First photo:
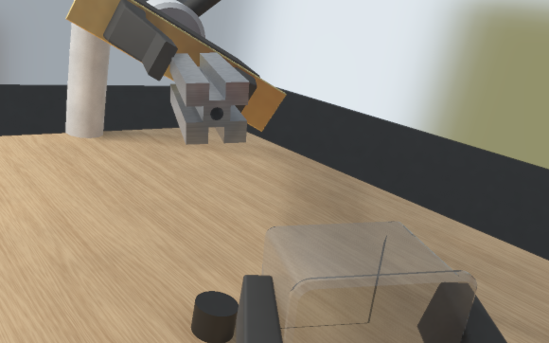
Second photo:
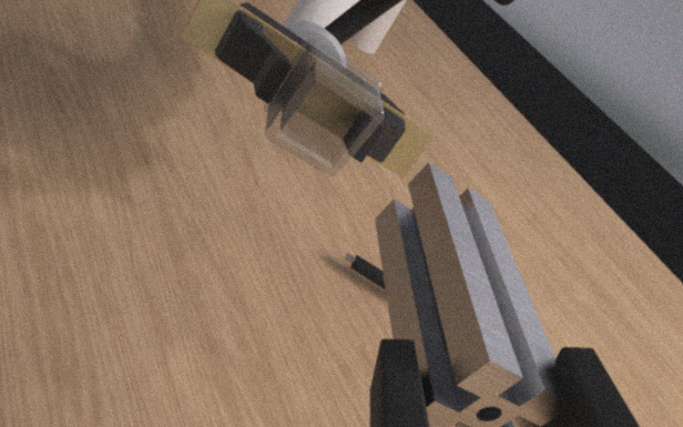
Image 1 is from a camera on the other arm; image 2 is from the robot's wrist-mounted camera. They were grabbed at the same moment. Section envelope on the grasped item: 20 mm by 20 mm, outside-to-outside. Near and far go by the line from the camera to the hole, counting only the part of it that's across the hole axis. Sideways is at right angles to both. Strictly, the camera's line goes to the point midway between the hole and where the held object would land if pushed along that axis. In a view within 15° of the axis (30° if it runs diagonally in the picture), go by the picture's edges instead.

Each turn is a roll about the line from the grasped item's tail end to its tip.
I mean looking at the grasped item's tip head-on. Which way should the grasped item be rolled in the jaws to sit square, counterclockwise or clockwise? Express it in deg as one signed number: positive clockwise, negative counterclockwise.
30.9
